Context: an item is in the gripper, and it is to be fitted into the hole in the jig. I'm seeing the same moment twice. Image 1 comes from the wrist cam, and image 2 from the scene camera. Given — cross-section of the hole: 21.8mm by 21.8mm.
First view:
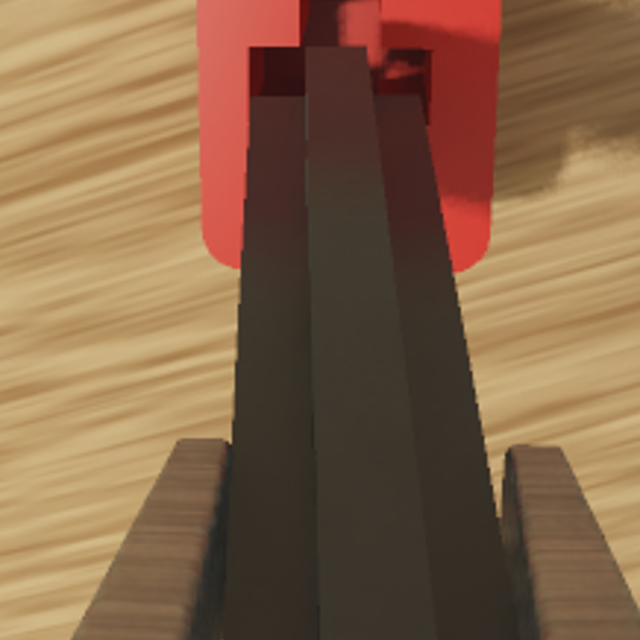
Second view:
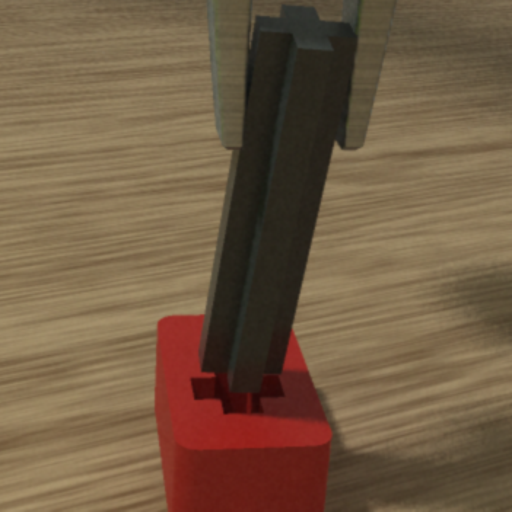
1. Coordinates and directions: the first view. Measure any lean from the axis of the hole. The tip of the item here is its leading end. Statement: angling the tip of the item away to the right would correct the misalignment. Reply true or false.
true
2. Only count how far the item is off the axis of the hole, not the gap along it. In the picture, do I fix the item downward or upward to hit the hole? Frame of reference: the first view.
Fix it upward in the picture.
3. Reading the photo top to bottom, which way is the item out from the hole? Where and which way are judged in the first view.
Toward the bottom
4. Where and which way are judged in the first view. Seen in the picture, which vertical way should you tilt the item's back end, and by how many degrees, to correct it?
Up, 11°
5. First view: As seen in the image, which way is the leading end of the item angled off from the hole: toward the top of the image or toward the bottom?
top
